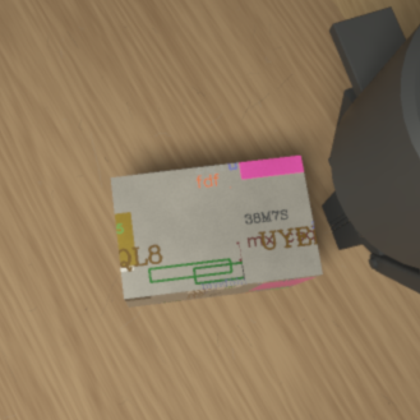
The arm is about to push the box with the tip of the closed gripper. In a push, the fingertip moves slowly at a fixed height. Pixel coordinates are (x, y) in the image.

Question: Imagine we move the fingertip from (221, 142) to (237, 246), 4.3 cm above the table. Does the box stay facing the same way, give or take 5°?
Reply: No
